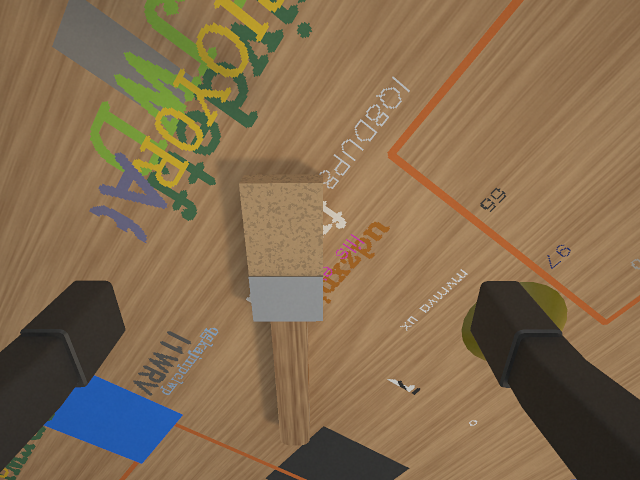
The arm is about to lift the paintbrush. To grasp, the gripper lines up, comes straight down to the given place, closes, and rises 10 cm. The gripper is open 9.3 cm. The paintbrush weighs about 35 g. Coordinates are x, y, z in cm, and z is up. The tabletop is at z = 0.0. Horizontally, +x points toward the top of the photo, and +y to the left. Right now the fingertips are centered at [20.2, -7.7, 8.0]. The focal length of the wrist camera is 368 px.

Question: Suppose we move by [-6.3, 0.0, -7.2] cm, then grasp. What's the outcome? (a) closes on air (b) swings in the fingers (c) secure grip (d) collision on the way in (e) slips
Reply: c

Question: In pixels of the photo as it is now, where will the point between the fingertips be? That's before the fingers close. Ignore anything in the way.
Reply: [308, 320]

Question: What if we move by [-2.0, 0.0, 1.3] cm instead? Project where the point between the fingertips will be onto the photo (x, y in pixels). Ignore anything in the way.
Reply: [296, 402]

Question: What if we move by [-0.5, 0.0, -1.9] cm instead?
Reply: [301, 282]
